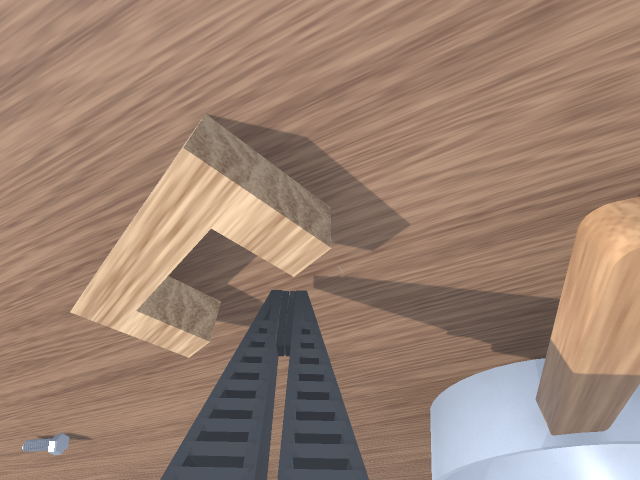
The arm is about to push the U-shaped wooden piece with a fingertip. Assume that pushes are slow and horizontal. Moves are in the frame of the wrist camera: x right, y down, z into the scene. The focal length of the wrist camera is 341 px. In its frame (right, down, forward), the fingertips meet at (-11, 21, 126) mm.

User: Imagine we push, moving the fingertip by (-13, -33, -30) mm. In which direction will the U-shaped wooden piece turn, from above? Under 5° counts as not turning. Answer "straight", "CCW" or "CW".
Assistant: CCW

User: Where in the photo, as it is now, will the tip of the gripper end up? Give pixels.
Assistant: (235, 198)
